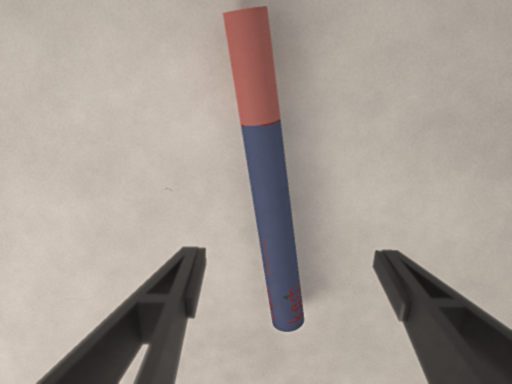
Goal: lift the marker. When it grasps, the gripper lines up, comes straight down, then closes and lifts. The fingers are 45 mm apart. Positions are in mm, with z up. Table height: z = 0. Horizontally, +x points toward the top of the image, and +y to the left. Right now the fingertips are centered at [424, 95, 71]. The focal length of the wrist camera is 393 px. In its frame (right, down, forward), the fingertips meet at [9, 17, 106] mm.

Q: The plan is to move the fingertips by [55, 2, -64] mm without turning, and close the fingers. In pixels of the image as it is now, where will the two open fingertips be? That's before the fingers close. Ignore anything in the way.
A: [215, 33] and [337, 35]

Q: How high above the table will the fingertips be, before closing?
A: 7 mm

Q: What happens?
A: It's held firmly, and lifts cleanly.

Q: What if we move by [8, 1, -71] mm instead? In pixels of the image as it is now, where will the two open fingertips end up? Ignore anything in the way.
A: [221, 151] and [326, 153]

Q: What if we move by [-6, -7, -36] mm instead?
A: [238, 217] and [363, 219]

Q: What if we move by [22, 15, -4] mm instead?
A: [145, 175] and [320, 178]

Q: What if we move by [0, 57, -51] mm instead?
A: [75, 186] and [191, 188]

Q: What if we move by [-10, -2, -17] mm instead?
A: [220, 255] and [361, 257]

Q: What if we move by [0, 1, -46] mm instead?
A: [218, 191] and [337, 193]
